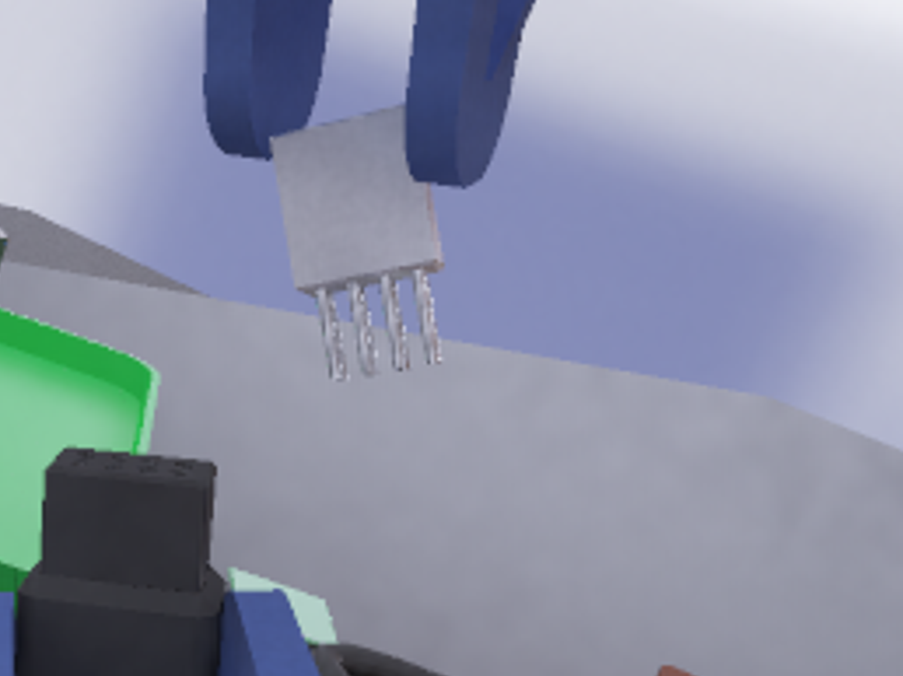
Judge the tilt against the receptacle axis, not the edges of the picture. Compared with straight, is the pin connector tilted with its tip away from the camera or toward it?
It's tilted with its tip toward the camera.
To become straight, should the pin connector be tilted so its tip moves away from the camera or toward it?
It should be tilted so its tip moves away from the camera.
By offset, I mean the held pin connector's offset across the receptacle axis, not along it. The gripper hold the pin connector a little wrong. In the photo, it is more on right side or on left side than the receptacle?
Right side
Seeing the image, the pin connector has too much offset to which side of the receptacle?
The right
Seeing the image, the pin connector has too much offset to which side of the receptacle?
The right
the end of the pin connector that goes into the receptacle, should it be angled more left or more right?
left
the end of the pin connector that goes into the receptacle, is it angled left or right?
right
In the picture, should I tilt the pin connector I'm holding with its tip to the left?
Yes
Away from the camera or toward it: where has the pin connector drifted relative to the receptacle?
Away from it
